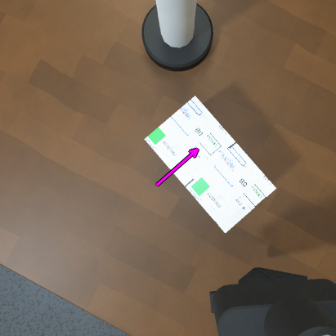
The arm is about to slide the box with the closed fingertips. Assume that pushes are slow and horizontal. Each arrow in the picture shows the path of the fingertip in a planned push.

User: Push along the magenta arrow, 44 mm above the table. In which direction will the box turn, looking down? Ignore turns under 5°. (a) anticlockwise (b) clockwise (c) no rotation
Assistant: b
